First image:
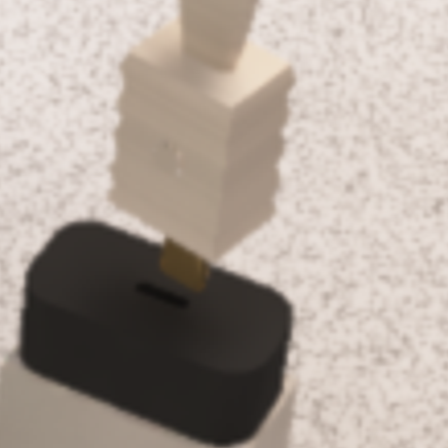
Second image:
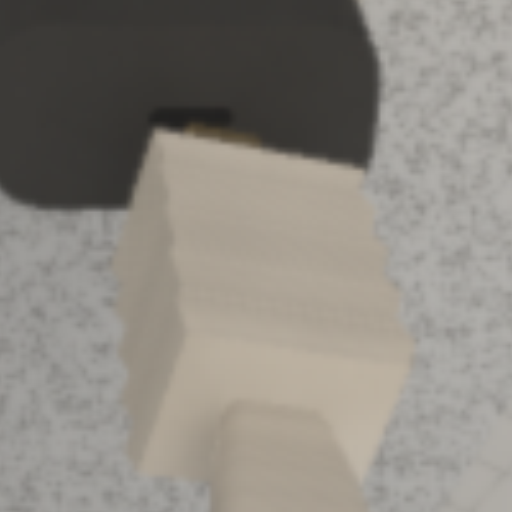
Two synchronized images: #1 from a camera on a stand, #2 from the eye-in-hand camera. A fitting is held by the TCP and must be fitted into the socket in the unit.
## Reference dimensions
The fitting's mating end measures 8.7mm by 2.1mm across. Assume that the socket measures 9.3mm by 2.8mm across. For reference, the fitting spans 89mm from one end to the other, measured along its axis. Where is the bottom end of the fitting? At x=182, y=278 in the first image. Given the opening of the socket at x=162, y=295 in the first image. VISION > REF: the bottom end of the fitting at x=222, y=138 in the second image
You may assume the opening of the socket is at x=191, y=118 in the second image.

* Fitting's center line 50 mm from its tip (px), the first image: x=212, y=32
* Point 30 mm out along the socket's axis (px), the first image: x=180, y=150
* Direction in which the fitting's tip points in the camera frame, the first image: [-0.05, 0.85, 0.52]
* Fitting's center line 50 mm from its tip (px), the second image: x=280, y=459
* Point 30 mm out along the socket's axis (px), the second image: x=218, y=280
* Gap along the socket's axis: 4.7 mm
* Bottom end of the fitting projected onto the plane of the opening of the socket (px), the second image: x=218, y=115
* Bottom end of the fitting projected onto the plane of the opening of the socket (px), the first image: x=179, y=300
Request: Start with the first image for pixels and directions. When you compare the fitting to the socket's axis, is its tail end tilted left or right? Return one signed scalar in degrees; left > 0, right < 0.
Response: 0
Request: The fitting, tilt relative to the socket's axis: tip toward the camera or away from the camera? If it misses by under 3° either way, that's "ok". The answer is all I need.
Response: ok
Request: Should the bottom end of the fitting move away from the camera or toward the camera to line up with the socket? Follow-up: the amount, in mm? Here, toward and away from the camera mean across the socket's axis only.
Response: Away, 0.7 mm
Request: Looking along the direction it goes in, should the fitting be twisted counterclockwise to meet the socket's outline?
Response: Yes.
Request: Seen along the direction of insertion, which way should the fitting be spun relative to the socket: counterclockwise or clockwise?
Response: It should be spun counterclockwise.
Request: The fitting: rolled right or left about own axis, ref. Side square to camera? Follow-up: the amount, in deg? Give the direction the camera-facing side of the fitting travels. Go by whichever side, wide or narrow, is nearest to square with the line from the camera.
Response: Unclear from this view: probably between 53° left and 25° left. I'd look again from closer, or from another side.
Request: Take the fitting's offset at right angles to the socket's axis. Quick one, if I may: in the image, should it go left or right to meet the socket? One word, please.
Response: left
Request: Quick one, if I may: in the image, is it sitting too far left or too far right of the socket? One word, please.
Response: right
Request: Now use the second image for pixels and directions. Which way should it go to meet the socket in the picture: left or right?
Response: Left
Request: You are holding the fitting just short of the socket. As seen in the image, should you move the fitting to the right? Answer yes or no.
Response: No
